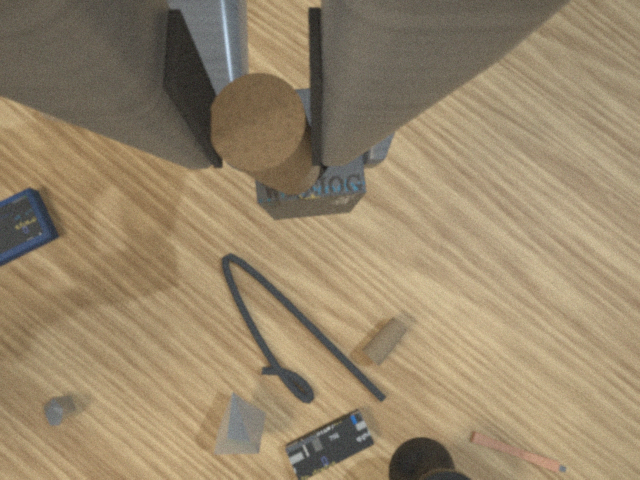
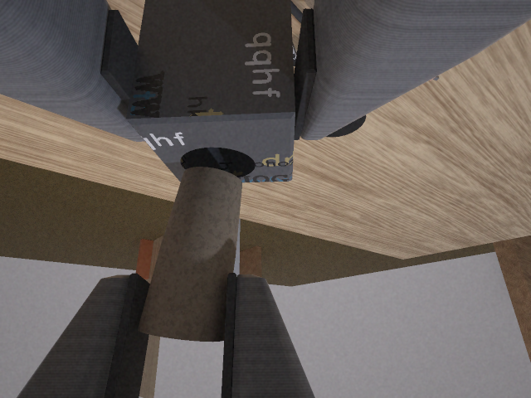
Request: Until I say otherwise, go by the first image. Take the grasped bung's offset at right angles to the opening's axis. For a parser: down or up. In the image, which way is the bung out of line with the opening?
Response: down

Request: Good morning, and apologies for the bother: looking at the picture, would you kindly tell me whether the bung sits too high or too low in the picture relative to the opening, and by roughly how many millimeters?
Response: Too low, by 4.6 mm

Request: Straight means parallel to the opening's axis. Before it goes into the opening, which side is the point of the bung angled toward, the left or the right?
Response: It's angled toward the right.

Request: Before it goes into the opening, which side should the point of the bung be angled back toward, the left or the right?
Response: It should be angled back toward the left.

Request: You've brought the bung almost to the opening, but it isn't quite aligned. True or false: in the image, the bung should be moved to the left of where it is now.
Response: False
